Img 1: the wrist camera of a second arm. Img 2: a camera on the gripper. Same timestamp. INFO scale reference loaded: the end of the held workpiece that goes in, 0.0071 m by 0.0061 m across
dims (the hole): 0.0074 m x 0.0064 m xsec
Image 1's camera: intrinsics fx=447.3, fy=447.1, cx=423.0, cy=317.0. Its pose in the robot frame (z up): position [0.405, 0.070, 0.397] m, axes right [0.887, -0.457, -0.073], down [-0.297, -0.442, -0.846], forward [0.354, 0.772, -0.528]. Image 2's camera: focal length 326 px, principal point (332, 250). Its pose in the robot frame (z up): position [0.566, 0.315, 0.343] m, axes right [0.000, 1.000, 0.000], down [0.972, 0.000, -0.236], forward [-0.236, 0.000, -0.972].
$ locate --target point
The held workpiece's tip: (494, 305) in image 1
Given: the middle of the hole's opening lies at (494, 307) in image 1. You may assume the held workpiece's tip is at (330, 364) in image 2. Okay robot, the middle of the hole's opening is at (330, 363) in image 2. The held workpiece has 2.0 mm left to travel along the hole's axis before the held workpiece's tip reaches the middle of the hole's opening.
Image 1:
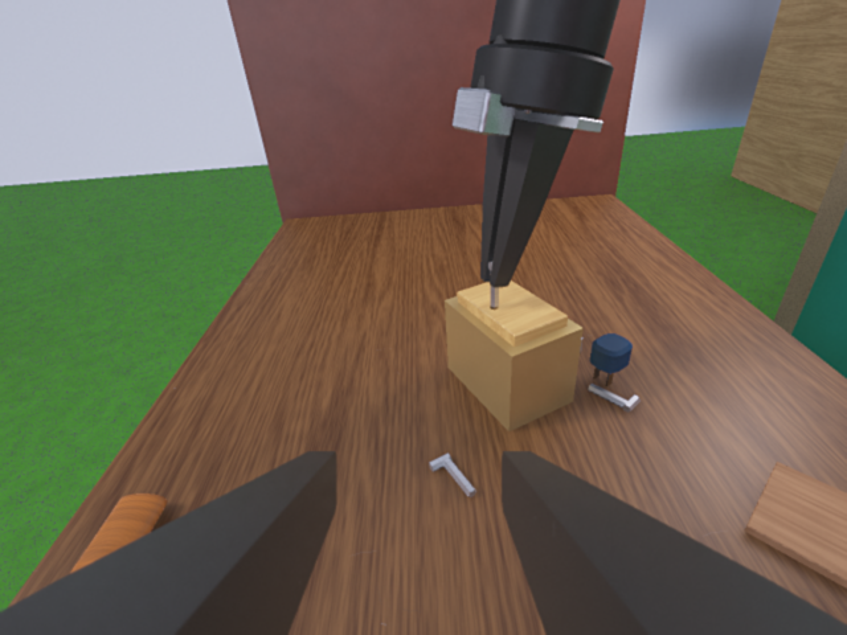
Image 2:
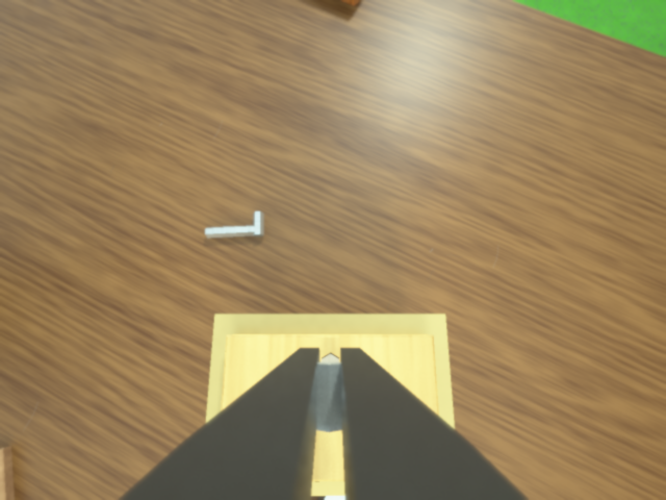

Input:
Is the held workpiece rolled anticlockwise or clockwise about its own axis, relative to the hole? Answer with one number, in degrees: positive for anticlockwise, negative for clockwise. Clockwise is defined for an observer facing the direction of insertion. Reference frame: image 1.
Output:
0

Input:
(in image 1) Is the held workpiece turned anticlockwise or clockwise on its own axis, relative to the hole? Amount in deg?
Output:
0°

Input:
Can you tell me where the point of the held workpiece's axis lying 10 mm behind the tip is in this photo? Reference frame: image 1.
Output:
(494, 294)

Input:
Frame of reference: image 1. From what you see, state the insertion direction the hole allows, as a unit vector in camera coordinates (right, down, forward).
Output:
[0.07, 0.85, 0.53]

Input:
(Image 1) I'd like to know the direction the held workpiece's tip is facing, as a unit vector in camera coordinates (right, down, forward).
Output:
[0.07, 0.85, 0.53]

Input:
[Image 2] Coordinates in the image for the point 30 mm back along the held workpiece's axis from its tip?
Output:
(329, 375)

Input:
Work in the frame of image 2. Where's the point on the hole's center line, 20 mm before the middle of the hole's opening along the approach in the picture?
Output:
(330, 369)

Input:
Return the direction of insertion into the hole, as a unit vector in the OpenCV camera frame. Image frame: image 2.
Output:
[0.00, 0.24, 0.97]

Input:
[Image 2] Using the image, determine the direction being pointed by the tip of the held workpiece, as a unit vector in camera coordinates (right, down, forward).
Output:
[0.00, 0.24, 0.97]

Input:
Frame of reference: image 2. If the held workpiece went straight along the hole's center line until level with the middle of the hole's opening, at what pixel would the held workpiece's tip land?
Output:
(330, 363)

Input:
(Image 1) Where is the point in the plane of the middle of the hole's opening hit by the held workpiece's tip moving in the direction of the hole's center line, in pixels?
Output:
(494, 307)
